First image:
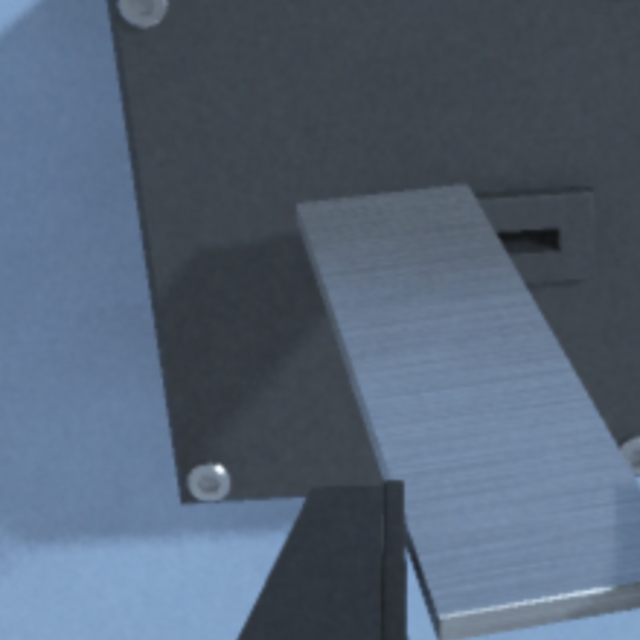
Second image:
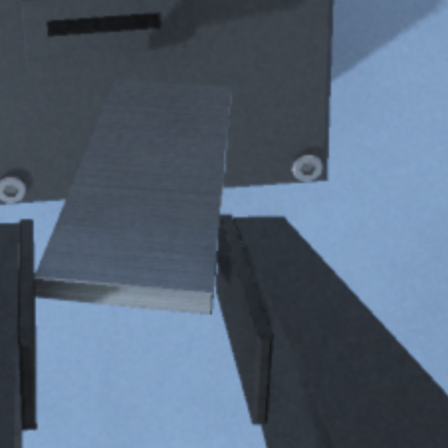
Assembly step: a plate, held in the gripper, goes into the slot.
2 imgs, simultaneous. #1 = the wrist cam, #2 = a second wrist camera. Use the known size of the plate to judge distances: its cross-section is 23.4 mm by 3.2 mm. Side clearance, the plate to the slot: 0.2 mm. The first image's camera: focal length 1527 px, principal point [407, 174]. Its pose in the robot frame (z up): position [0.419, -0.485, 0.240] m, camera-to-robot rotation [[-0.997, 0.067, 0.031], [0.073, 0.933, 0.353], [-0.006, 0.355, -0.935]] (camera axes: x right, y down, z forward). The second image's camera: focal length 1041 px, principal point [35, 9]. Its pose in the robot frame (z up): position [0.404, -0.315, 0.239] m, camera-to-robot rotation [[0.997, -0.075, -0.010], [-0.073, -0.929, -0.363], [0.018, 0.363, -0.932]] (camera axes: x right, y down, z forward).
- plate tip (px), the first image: [383, 203]
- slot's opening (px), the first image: [477, 245]
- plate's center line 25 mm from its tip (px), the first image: [425, 297]
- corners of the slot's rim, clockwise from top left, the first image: [393, 238], [559, 227], [560, 251], [395, 261]
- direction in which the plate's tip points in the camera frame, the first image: [-0.22, -0.44, 0.87]
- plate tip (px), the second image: [172, 90]
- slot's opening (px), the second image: [104, 24]
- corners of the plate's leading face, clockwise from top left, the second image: [115, 80], [231, 86], [230, 101], [115, 94]
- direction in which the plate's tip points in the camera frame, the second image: [0.21, -0.26, 0.94]
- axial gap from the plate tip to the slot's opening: 10.1 mm
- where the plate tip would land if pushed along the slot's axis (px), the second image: [165, 69]
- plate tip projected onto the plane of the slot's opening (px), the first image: [384, 176]
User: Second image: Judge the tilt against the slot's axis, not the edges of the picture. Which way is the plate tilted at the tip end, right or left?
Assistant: Right
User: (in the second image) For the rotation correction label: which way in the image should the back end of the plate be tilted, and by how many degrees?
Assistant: Right, 10.9°
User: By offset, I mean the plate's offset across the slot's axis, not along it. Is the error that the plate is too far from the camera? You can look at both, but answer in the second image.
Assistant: Yes
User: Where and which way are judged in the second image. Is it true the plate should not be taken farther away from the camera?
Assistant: Yes
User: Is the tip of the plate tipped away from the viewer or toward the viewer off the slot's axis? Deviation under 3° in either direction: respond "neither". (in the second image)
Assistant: away
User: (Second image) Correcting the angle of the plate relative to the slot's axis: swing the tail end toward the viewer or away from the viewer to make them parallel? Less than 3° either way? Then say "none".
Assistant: away
